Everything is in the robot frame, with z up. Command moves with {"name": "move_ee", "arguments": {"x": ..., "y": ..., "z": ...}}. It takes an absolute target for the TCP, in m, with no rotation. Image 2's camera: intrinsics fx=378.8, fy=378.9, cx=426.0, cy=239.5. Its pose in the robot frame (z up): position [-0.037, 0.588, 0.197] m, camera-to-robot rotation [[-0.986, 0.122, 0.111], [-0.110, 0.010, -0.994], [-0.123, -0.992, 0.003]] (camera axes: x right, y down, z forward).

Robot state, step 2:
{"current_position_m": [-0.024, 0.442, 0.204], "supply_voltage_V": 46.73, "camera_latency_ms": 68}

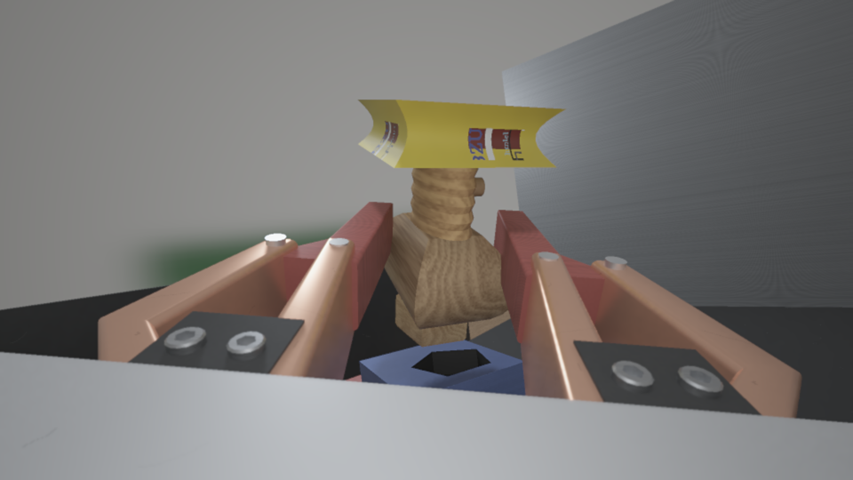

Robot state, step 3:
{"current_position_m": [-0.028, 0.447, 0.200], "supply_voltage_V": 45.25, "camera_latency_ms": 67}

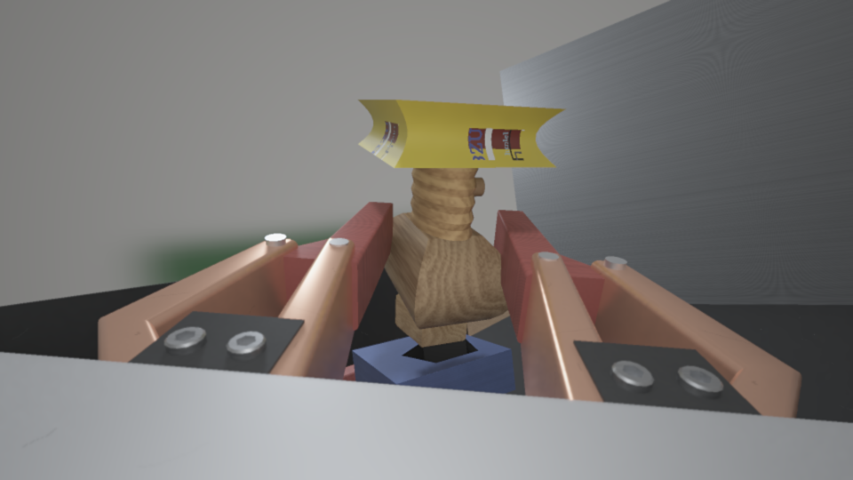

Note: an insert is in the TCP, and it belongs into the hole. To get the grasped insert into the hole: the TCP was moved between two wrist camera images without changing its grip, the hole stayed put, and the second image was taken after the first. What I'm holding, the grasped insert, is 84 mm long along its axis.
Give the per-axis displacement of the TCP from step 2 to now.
[-0.004, 0.005, -0.004]
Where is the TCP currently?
[-0.028, 0.447, 0.200]
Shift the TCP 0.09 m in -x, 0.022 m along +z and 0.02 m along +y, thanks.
{"name": "move_ee", "arguments": {"x": -0.118, "y": 0.467, "z": 0.222}}
